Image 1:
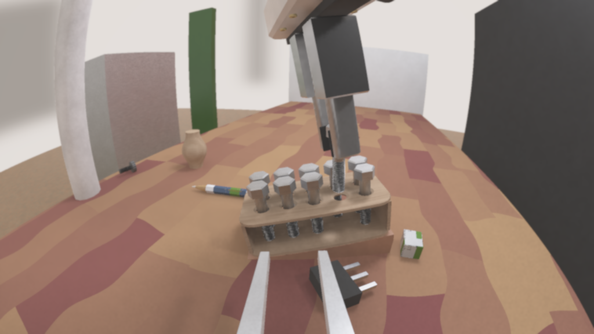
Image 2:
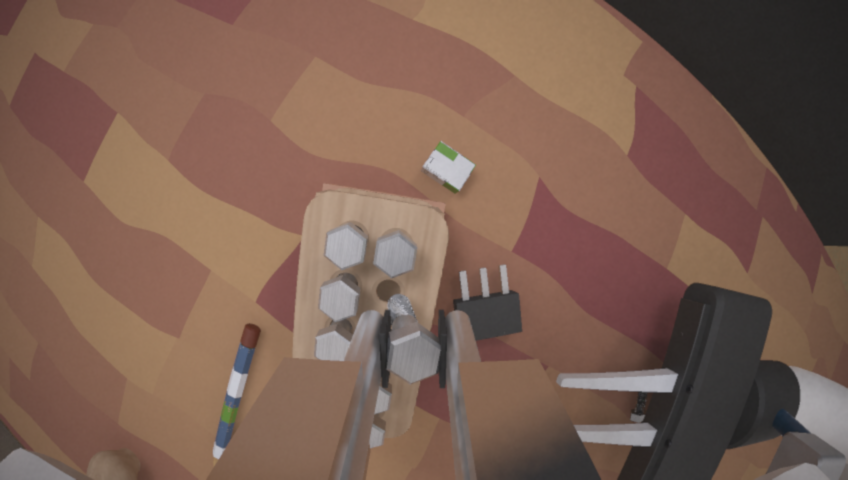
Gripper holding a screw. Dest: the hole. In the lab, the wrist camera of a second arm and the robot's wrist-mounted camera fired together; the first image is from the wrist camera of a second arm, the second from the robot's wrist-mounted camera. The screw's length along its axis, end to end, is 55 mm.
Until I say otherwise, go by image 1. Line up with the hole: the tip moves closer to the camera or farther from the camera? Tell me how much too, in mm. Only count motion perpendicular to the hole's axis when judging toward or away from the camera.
Farther, 5.3 mm
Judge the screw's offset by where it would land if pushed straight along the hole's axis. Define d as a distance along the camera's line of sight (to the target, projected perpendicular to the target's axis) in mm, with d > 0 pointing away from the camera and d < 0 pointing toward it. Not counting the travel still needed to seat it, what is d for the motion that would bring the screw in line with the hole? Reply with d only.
5.3
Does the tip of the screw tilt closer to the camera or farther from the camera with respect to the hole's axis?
Farther
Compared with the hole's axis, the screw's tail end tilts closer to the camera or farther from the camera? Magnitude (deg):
Closer, 4.1 deg
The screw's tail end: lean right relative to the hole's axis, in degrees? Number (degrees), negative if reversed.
4.5
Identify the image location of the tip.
(338, 189)
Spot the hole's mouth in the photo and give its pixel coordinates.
(340, 195)
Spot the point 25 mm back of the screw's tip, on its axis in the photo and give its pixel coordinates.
(338, 161)
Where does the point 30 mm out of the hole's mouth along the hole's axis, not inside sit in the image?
(337, 162)
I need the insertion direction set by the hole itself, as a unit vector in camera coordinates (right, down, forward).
[0.14, 0.91, 0.38]
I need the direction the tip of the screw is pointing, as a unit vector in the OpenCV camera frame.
[0.07, 0.89, 0.45]
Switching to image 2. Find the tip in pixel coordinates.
(398, 304)
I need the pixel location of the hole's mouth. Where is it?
(388, 292)
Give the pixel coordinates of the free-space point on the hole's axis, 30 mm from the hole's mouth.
(385, 317)
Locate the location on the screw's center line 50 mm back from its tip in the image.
(413, 353)
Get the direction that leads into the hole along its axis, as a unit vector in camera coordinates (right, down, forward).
[-0.06, -0.18, 0.98]
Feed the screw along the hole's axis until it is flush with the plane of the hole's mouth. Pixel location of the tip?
(398, 297)
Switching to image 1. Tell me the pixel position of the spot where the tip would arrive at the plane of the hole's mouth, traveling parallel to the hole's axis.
(339, 199)
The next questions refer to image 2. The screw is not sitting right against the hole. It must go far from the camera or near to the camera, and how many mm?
Near to the camera, by 2.3 mm.
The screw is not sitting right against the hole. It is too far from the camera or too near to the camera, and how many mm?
Too far from the camera, by 2.3 mm.
